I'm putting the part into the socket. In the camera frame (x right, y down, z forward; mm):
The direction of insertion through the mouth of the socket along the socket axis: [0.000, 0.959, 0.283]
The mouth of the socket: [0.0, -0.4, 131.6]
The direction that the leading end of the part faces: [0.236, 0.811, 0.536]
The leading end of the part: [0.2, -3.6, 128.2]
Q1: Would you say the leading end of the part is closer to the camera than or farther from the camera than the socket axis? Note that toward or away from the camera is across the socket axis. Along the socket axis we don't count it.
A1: closer
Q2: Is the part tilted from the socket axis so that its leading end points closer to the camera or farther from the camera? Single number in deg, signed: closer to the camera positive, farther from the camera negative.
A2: -17
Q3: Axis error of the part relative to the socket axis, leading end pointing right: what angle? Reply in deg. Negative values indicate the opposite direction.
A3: 14
